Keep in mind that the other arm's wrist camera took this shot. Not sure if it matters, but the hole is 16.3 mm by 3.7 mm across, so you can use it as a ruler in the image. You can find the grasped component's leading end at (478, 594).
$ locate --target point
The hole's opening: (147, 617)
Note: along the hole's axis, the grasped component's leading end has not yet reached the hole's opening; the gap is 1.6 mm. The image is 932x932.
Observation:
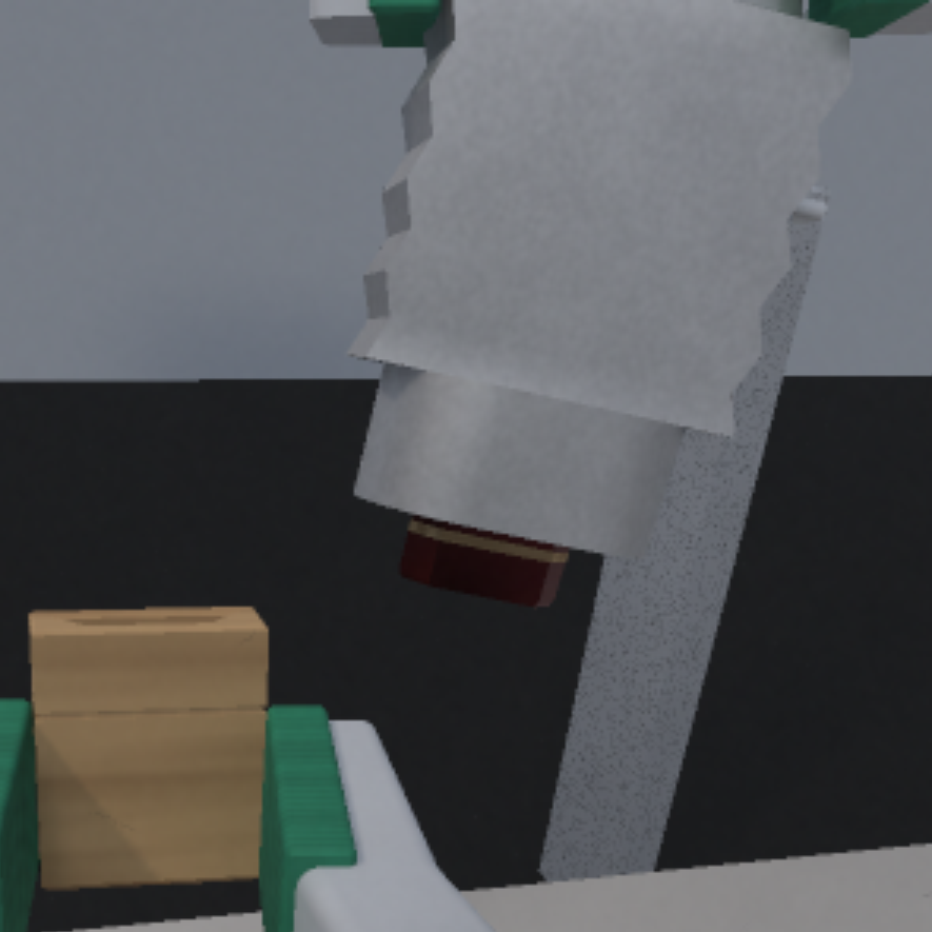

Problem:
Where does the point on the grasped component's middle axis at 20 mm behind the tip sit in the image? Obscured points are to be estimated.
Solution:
(541, 365)

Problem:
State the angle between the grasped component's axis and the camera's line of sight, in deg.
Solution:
83.0

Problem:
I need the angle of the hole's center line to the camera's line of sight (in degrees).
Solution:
75.6

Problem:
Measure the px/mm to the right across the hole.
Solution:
11.2

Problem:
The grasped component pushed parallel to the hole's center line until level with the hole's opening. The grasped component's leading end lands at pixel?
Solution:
(477, 611)

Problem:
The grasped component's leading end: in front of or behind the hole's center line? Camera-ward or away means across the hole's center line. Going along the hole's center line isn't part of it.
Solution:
behind

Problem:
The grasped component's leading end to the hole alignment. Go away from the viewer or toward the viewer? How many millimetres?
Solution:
6 mm toward

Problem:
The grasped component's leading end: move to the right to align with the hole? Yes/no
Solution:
no

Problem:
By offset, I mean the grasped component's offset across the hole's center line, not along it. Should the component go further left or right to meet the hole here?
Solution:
left

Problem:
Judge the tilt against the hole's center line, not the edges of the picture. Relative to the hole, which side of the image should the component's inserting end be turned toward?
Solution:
Right

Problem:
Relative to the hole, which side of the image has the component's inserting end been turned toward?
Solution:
Left

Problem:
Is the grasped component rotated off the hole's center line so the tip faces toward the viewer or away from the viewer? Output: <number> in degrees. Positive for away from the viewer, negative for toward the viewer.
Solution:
-4.7

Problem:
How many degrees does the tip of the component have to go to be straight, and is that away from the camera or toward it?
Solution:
4.7°, away from the camera

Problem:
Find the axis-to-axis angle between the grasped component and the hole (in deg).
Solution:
11.4
